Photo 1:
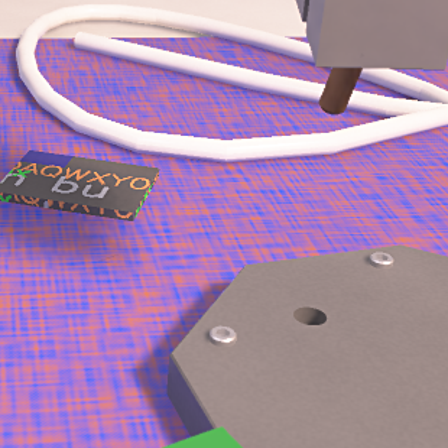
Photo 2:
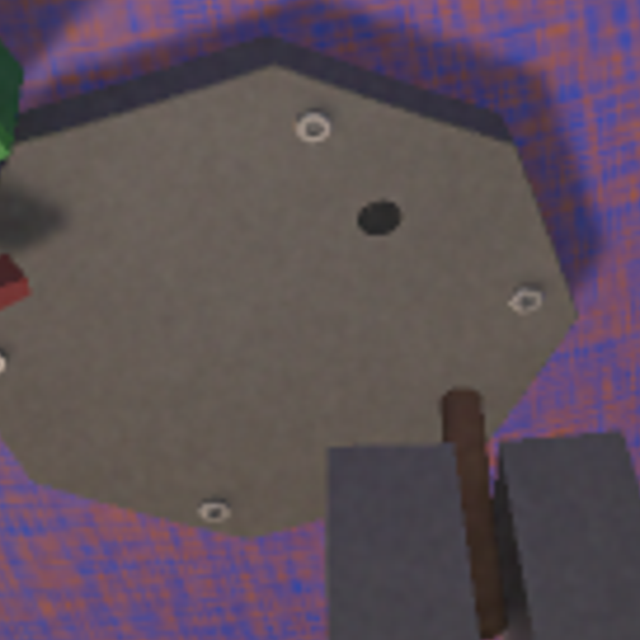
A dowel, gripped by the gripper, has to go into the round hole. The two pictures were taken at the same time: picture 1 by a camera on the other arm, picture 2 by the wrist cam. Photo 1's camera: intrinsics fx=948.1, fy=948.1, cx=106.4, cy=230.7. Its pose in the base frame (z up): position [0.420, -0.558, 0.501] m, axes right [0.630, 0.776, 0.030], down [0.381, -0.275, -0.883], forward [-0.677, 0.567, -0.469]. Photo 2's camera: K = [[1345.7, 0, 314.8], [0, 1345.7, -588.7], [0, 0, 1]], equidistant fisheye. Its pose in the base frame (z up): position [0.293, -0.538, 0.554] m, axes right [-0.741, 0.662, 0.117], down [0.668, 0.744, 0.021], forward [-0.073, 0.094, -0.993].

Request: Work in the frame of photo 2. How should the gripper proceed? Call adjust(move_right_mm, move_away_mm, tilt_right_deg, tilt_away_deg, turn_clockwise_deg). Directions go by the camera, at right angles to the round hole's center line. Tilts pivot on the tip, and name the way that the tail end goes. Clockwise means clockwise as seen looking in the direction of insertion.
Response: adjust(-2.6, 0.6, 9, -10, 0)
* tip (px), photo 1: (330, 110)
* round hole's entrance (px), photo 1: (310, 316)
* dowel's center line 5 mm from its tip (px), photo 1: (342, 80)
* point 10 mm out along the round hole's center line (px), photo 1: (318, 263)
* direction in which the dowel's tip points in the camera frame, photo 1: [-0.22, 0.79, 0.56]
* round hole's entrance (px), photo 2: (379, 218)
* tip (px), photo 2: (460, 394)
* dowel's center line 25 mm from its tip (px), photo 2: (481, 604)
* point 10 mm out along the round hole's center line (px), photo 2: (393, 266)
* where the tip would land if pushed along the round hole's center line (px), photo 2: (399, 209)
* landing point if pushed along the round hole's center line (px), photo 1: (300, 308)
